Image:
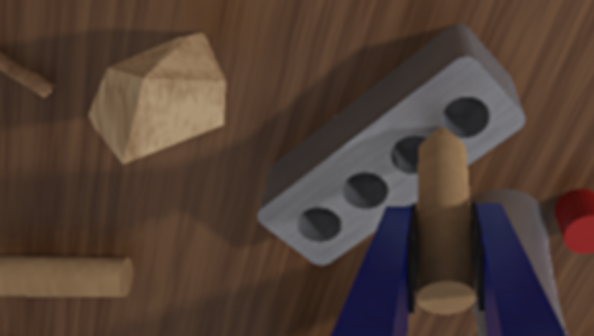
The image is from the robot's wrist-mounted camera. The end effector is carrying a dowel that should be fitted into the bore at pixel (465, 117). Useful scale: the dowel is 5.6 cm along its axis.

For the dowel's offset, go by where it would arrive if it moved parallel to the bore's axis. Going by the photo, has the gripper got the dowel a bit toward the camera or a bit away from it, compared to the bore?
A bit away from the camera, 3.2 mm.

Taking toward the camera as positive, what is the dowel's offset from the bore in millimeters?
-3.2 mm

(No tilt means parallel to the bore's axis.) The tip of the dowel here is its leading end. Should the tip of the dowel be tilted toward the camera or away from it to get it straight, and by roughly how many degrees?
Away from the camera, 11°

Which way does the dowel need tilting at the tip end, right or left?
Left

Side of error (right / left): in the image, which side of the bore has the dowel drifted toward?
Left

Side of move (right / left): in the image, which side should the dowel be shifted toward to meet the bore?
Right

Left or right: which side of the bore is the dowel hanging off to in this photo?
left
